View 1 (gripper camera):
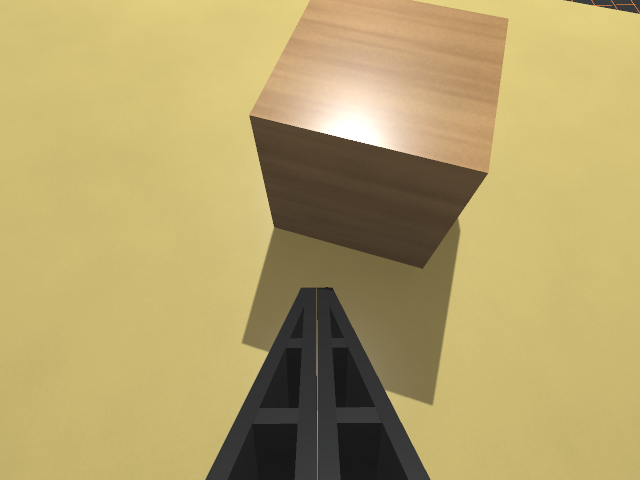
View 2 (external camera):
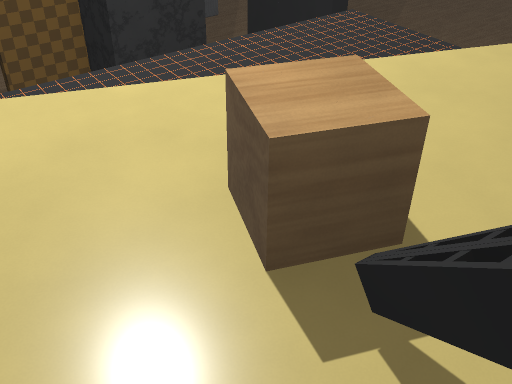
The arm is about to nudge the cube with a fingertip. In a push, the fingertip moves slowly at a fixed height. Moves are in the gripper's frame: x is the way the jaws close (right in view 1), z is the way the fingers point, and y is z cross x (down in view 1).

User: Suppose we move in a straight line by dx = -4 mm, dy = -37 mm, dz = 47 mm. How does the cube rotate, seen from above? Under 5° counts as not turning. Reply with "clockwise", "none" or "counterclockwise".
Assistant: clockwise

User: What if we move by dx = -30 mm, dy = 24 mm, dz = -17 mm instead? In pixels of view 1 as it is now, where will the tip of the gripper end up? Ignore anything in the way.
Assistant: (202, 425)

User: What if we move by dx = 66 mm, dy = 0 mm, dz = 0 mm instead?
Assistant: (553, 309)
